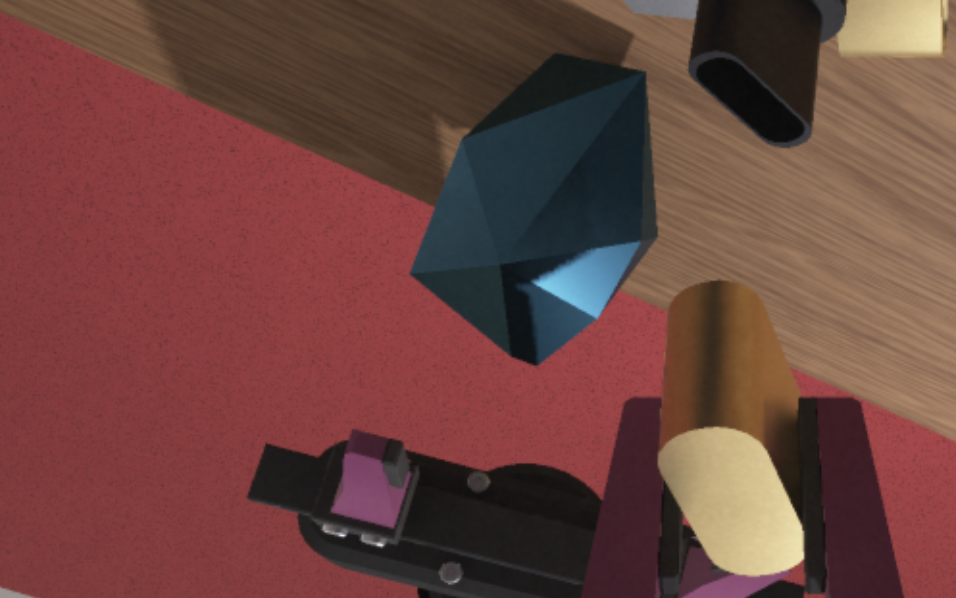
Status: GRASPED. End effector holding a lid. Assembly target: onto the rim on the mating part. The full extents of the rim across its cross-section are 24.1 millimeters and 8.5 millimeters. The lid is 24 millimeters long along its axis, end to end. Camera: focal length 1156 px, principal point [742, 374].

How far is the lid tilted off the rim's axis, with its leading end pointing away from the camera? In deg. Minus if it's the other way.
20
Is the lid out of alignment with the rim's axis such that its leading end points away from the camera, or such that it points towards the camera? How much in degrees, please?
20° away
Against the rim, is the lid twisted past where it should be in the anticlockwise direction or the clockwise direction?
clockwise
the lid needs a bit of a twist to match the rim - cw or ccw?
ccw
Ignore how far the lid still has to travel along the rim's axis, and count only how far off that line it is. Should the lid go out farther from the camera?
Yes
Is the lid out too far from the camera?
No
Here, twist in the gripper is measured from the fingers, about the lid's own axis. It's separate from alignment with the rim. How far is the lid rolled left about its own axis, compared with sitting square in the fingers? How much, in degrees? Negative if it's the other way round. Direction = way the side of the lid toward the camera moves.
18
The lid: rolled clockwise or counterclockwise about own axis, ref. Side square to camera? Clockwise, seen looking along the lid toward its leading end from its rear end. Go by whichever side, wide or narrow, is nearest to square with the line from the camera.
counterclockwise
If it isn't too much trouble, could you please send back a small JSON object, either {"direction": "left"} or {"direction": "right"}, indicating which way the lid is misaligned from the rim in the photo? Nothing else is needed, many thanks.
{"direction": "right"}
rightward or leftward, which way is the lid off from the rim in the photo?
rightward
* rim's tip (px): [751, 102]
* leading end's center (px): [737, 358]
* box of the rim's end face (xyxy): [687, 51, 812, 147]
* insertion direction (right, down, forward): [0.10, -0.90, 0.42]
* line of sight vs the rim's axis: 52°
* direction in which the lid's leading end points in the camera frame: [0.00, -0.71, 0.70]
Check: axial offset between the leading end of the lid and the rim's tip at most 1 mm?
no
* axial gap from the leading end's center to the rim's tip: 42.7 mm
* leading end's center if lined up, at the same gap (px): [720, 362]
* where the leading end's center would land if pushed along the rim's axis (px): [767, 96]
